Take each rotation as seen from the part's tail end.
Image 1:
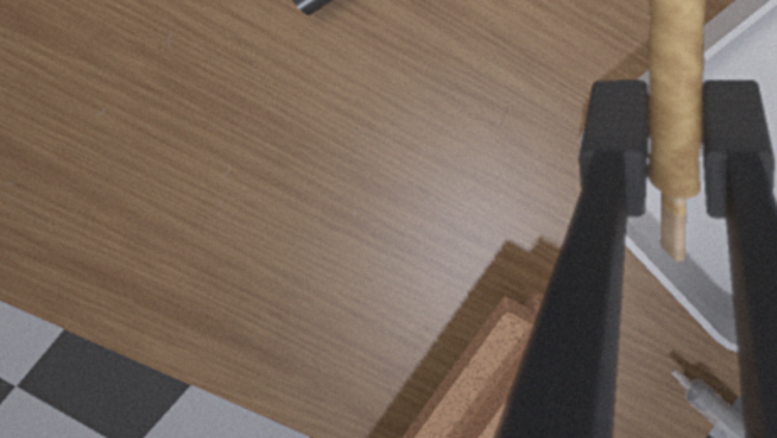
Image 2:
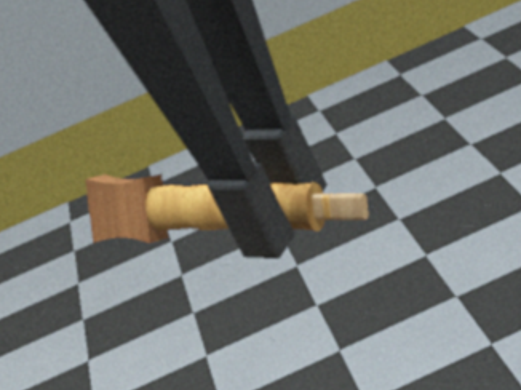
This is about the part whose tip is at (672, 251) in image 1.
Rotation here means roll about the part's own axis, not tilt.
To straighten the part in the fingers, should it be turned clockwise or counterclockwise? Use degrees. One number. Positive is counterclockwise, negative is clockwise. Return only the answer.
-32
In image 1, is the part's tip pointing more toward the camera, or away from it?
Away
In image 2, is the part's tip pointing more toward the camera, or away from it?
Toward
